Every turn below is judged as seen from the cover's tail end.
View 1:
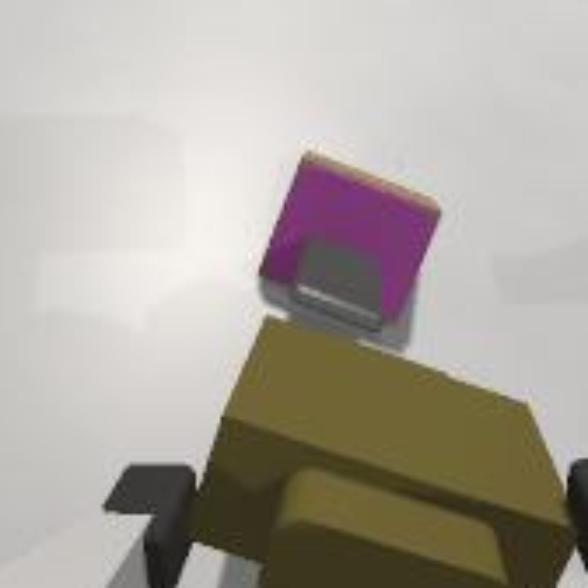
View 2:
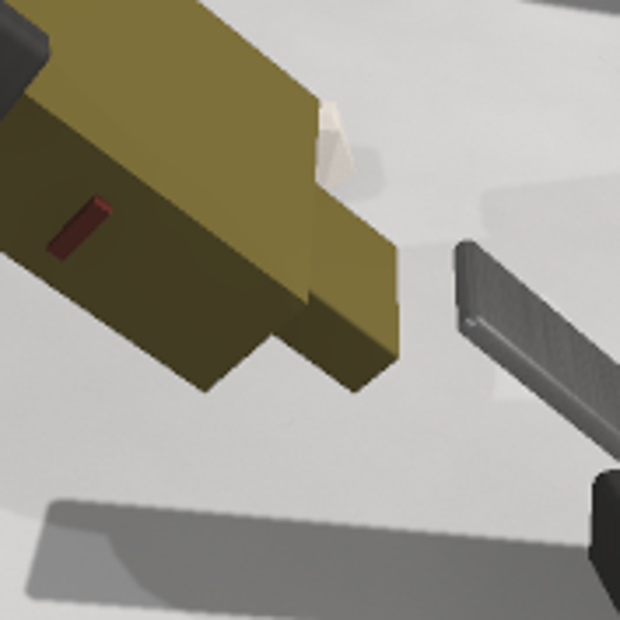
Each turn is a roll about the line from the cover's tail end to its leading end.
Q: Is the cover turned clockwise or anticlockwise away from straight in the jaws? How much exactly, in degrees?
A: clockwise, 20°
